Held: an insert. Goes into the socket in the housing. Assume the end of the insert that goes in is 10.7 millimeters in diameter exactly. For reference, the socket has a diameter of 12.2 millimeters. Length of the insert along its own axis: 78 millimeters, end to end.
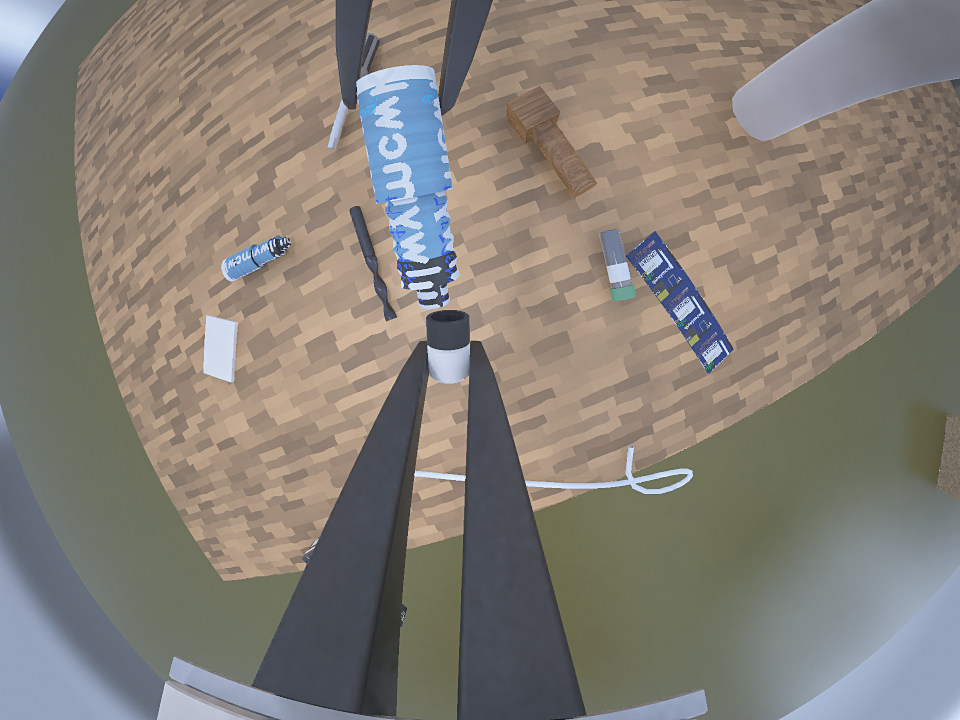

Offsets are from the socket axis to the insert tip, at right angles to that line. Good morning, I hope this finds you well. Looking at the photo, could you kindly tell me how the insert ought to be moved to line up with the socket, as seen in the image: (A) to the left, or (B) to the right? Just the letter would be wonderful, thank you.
B

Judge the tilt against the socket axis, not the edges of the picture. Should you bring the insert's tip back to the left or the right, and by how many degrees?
The left, 8.2°

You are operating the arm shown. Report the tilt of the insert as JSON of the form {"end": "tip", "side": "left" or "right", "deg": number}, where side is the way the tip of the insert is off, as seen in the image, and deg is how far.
{"end": "tip", "side": "right", "deg": 8.2}

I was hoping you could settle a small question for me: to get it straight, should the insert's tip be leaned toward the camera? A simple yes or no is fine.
Yes
